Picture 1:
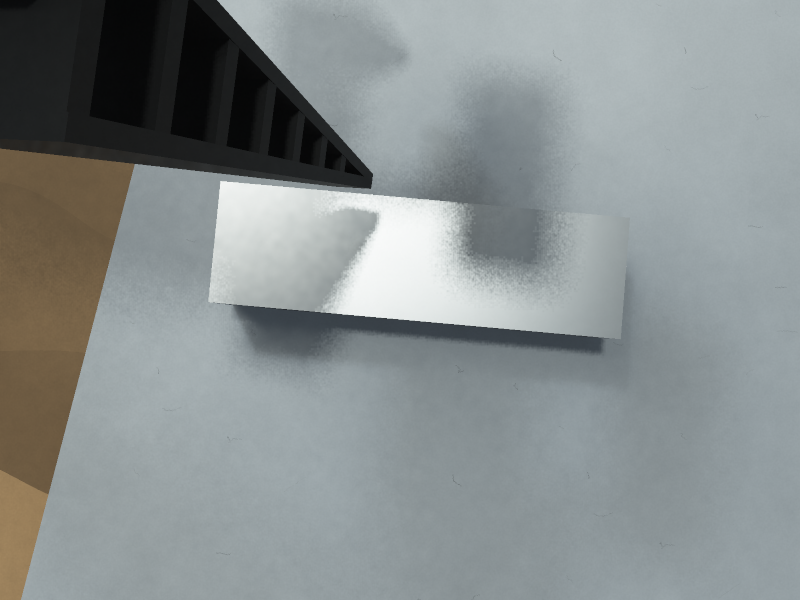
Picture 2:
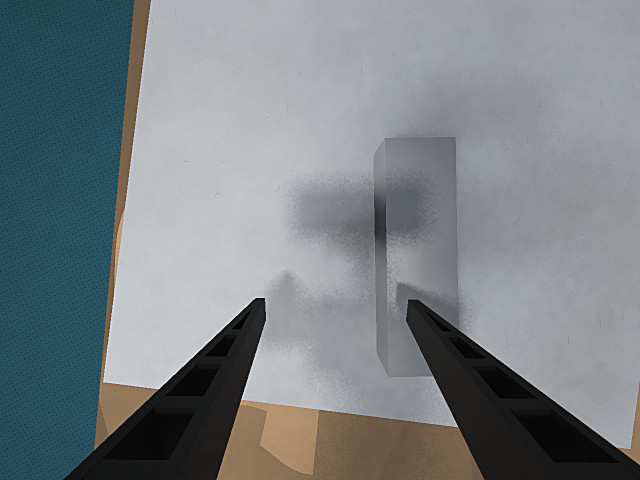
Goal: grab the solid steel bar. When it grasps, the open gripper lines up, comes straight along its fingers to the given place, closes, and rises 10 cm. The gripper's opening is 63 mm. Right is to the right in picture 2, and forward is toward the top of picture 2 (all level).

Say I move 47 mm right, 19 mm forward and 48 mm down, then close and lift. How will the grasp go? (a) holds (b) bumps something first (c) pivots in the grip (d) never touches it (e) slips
a
